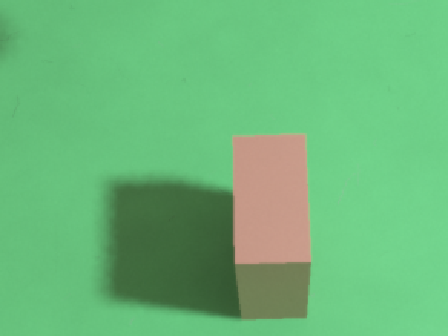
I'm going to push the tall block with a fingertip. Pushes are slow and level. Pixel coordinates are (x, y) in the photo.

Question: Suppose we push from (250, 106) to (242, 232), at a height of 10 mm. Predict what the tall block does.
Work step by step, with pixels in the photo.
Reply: In the photo, it goes mostly down.
The center of mass is at (271, 232). Projected to the push's height, it's at (272, 253).
The push's line passes left of the center of mass.
Pushing down, left of the center of mass, turns it counterclockwise.
Answer: It slides, and turns counterclockwise by about 25° (seen from above).
